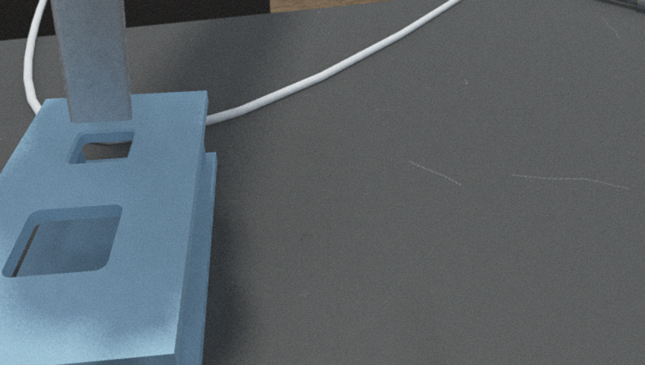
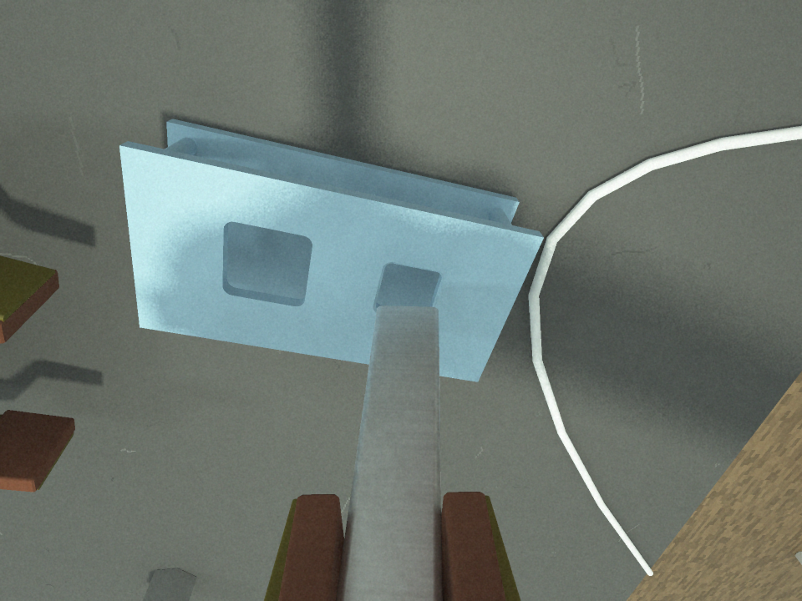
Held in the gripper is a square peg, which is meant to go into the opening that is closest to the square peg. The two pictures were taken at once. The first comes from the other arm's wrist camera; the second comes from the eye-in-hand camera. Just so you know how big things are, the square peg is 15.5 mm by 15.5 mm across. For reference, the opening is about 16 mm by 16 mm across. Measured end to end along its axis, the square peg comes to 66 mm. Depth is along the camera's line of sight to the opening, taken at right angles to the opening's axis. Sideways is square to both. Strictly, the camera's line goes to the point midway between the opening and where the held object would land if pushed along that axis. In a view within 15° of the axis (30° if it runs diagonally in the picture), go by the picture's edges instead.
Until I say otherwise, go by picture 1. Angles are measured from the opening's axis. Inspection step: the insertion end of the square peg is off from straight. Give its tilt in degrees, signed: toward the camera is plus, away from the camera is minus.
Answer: -5°
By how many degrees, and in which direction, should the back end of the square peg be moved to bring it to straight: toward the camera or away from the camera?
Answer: 5°, away from the camera
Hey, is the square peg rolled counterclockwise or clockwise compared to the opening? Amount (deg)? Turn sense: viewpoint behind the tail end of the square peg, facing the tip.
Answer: 14 deg counterclockwise
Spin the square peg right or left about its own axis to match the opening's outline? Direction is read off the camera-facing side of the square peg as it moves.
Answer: left
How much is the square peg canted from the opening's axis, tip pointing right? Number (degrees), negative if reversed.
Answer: -8
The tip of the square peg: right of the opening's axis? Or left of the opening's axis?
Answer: right
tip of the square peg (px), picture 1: (100, 106)
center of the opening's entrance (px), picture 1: (102, 145)
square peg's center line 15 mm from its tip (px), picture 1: (94, 56)
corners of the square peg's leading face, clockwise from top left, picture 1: (69, 92), (127, 90), (133, 120), (70, 123)
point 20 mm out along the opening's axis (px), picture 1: (83, 82)
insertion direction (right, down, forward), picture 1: [0.00, 0.79, 0.61]
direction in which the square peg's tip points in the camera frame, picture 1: [-0.16, 0.76, 0.63]
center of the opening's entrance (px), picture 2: (408, 293)
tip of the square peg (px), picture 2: (407, 328)
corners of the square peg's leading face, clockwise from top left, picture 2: (376, 305), (439, 307), (436, 349), (379, 347)
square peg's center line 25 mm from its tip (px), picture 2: (402, 410)
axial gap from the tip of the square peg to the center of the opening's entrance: 12.6 mm
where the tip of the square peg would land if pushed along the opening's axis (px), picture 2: (405, 301)
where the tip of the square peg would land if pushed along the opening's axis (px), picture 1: (111, 144)
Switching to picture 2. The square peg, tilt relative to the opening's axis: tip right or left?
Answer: right
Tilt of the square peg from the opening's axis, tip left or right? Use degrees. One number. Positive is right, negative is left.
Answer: 5
